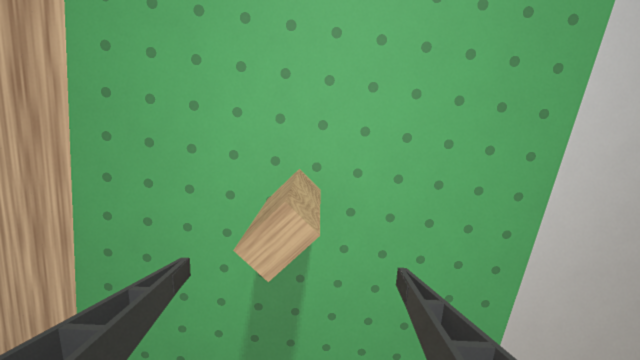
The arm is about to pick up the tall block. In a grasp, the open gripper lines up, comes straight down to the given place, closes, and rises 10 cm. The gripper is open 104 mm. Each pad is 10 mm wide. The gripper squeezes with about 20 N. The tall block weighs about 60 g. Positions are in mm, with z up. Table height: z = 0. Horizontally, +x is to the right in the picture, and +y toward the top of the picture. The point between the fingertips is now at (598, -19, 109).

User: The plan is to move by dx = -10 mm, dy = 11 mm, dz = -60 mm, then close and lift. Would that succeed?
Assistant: Yes

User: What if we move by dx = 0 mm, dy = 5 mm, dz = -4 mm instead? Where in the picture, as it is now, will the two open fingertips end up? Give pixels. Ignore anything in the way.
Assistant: (193, 253) and (394, 262)

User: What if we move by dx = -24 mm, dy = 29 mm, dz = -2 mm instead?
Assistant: (136, 211) and (349, 221)

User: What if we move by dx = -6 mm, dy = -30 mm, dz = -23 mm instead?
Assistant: (202, 291) and (373, 299)

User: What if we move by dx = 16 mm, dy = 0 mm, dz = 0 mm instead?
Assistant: (223, 266) and (429, 276)
